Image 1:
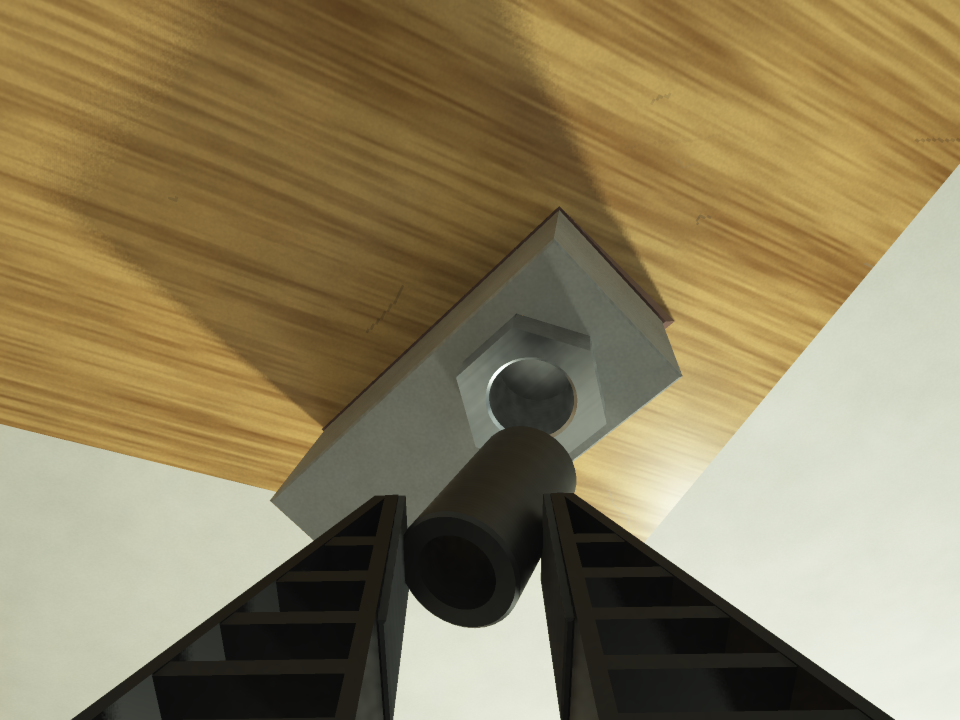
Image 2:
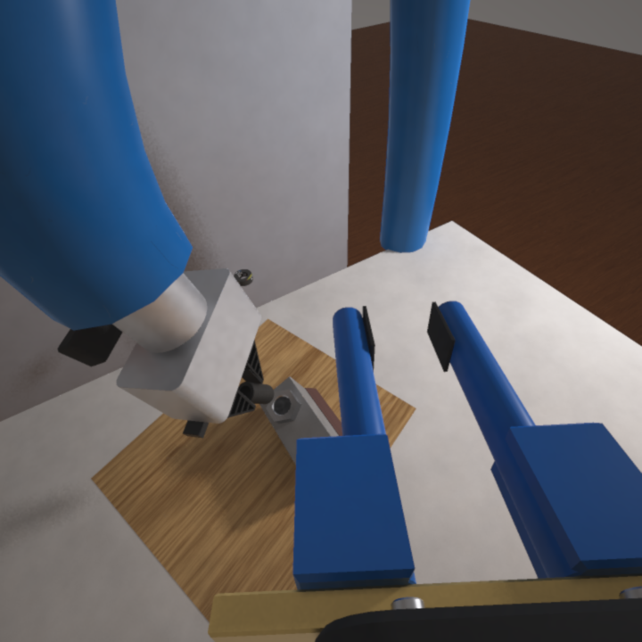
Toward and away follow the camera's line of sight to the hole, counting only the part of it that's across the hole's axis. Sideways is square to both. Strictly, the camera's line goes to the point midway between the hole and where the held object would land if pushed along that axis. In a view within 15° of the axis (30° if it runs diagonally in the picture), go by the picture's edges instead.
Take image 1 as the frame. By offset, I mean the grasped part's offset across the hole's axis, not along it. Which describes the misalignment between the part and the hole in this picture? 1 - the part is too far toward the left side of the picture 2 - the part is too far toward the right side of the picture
2

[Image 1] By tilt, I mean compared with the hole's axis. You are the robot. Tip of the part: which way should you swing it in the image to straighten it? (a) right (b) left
b

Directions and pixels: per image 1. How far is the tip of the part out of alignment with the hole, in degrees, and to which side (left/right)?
13.5 degrees, right
